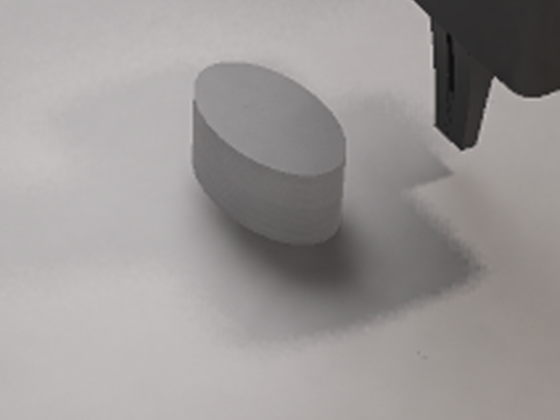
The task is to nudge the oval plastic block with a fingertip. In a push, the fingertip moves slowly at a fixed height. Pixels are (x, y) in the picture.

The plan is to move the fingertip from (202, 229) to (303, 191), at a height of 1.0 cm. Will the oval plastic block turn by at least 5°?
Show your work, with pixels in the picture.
In the picture, it goes mostly right.
The center of mass is at (267, 151). Projected to the push's height, it's at (266, 163).
The push's line passes below the center of mass.
Pushing right, below the center of mass, turns it counterclockwise.
Answer: Yes.
